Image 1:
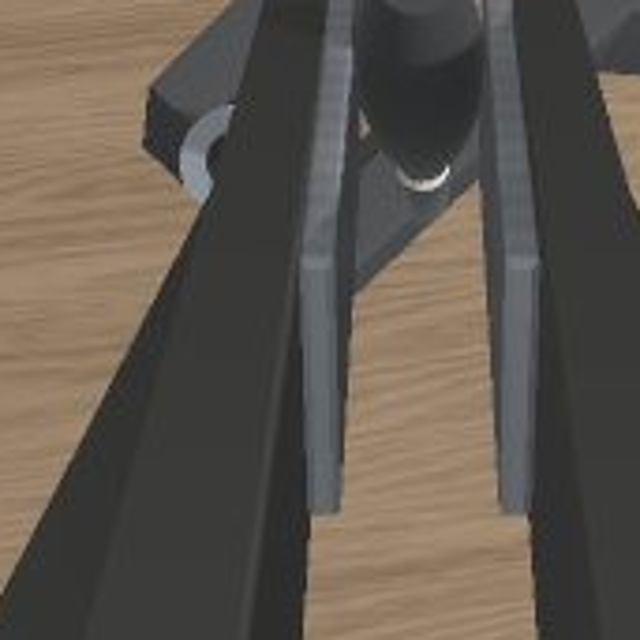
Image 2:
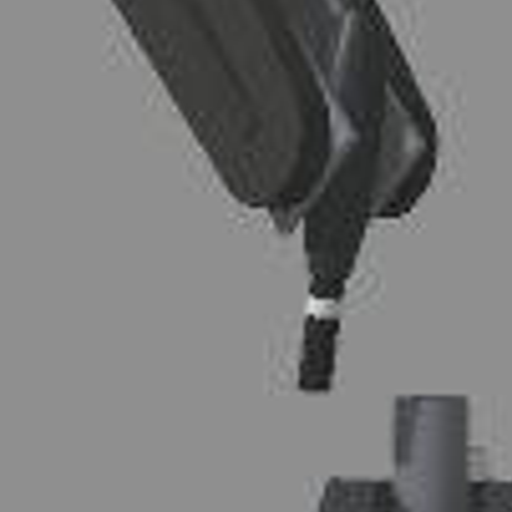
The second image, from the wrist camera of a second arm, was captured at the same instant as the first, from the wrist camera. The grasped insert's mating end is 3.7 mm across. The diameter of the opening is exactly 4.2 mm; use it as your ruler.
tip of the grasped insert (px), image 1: x=423, y=199
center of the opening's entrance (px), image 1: x=235, y=160
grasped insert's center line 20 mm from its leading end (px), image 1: x=420, y=106
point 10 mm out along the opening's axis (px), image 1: x=220, y=136
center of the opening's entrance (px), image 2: x=431, y=396
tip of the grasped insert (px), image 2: x=313, y=390
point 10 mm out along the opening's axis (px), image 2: x=433, y=306
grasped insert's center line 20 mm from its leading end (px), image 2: x=337, y=203
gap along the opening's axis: 0.8 mm
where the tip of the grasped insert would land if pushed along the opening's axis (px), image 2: x=313, y=398
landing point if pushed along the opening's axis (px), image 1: x=423, y=201
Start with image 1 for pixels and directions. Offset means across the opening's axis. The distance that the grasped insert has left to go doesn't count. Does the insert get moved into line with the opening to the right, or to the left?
left
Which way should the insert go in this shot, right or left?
It should go left.
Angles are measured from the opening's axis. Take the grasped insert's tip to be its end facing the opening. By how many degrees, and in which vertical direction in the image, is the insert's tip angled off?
9° down
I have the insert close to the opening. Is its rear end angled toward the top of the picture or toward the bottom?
Top
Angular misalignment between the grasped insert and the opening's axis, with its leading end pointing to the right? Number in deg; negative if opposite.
1
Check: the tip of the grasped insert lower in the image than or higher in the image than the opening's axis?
lower
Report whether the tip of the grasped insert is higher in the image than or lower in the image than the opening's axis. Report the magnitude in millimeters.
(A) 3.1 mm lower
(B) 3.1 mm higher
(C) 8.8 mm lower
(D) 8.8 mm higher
A
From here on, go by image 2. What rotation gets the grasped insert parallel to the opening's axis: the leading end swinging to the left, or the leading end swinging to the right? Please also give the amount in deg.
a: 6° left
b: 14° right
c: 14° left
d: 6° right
d
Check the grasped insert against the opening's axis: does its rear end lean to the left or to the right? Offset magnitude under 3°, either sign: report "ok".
right
